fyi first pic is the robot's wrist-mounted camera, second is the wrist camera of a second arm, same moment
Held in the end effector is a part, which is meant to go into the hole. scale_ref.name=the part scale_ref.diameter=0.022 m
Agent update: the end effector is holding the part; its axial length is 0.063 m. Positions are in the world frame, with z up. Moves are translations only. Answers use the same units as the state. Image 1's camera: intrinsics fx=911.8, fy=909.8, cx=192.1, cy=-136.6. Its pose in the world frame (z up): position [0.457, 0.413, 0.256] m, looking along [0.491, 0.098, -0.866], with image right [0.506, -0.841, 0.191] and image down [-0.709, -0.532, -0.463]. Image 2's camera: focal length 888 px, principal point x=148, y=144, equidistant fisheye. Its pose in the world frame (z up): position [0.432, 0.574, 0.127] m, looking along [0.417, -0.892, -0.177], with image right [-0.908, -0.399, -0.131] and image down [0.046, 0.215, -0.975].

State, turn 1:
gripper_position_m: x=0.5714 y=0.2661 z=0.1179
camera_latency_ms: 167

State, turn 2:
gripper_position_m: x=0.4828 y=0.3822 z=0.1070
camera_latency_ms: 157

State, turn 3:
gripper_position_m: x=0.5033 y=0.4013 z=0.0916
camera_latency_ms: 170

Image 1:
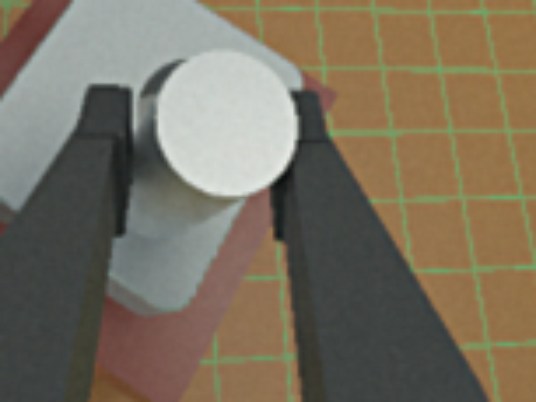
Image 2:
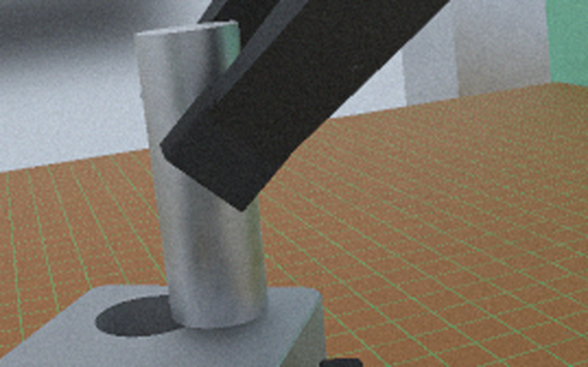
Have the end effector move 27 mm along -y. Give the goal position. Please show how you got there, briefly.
Now at x=0.5033 y=0.4013 z=0.0916
Move by x=0.0000 y=-0.0270 z=0.0000
x: 0.5033 + 0.0000 = 0.5033
y: 0.4013 - 0.0270 = 0.3743
z: 0.0916 + 0.0000 = 0.0916
So: x=0.5033 y=0.3743 z=0.0916
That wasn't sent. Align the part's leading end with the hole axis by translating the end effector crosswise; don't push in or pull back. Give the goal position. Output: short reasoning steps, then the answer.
Now at x=0.5033 y=0.4013 z=0.0916
Move by x=0.0167 y=0.0021 z=0.0000
x: 0.5033 + 0.0167 = 0.5200
y: 0.4013 + 0.0021 = 0.4034
z: 0.0916 + 0.0000 = 0.0916
So: x=0.5200 y=0.4034 z=0.0916
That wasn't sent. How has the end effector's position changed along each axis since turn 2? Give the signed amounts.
x=0.0205 y=0.0191 z=-0.0154
